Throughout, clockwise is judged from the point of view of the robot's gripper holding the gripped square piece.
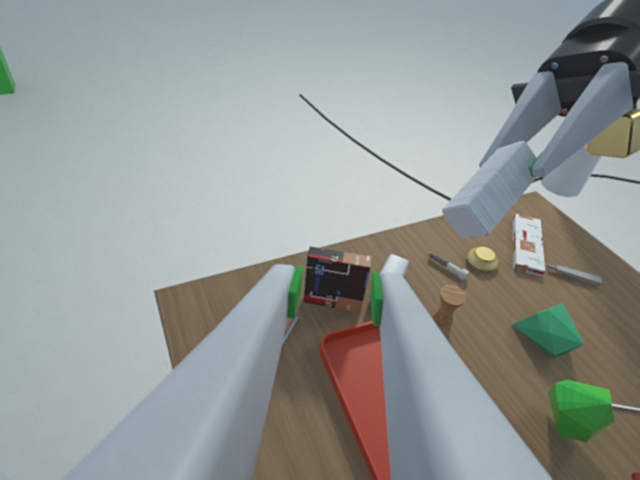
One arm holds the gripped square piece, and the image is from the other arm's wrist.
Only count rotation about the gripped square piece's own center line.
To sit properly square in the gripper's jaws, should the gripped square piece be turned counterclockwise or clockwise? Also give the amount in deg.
Counterclockwise, 19°
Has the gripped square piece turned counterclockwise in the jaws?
No
